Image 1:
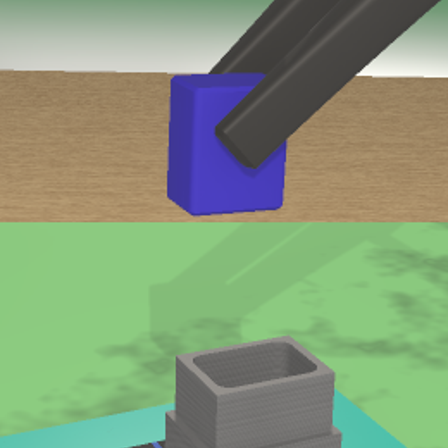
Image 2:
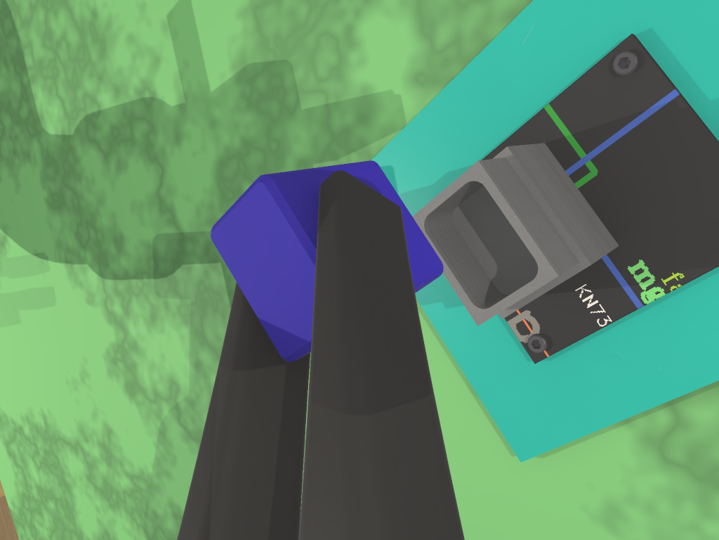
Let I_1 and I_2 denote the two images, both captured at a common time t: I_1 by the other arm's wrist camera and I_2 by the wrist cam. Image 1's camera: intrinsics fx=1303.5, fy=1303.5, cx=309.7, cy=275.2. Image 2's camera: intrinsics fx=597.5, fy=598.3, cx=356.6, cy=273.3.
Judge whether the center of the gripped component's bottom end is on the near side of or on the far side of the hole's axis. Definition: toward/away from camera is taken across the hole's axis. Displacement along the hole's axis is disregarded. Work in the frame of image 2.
near side
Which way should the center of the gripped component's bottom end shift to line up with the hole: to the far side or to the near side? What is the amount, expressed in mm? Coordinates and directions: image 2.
2.8 mm to the far side
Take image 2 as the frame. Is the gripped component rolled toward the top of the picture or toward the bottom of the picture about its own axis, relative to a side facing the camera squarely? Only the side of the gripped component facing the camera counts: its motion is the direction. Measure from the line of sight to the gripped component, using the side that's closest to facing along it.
up
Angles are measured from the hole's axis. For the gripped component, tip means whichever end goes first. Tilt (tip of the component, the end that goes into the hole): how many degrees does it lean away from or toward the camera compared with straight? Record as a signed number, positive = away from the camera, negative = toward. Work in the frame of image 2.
1.7°
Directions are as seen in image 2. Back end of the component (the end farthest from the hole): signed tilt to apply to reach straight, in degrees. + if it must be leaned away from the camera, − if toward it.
1.7°
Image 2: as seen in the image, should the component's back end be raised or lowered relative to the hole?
it should be raised.
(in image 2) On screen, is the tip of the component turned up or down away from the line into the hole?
up
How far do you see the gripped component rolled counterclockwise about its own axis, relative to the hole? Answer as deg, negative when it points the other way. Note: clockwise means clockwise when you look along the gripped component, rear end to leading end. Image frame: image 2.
-1.4
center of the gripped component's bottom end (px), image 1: (224, 204)
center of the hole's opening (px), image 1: (254, 363)
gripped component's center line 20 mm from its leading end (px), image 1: (228, 125)
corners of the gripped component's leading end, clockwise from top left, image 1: (169, 198), (253, 192), (280, 209), (192, 216)
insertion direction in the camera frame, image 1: [-0.05, 0.93, 0.36]
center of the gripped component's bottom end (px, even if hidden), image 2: (381, 236)
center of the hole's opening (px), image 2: (478, 246)
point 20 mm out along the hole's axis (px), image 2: (440, 260)
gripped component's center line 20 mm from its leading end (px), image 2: (317, 257)
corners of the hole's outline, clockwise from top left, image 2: (419, 222), (476, 174), (544, 272), (479, 314)
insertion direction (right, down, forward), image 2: [0.59, -0.20, 0.78]
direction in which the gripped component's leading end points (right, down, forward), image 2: [0.55, -0.22, 0.80]
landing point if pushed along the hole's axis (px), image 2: (476, 210)
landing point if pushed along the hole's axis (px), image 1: (220, 360)
